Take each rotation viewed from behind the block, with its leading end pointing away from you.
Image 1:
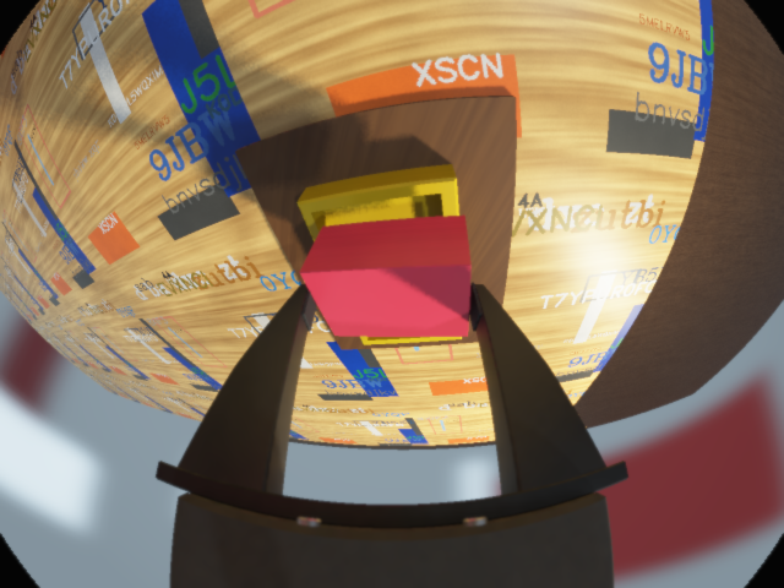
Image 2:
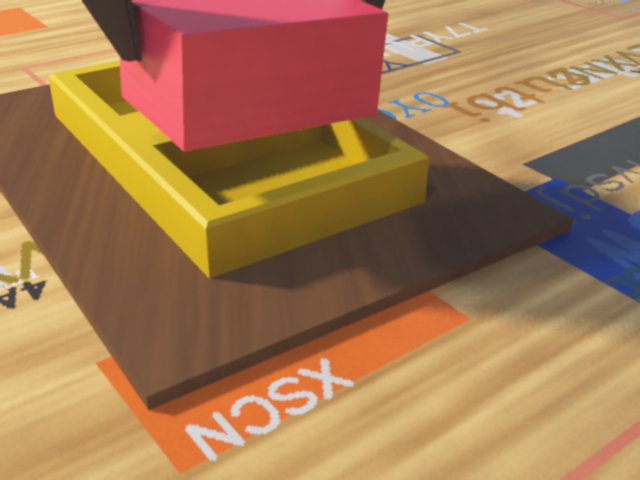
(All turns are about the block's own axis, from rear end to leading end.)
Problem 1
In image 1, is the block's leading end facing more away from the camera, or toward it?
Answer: away
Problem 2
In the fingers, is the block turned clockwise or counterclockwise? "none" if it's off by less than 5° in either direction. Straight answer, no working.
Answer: counterclockwise
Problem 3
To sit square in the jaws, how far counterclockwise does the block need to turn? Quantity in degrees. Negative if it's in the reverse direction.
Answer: -10
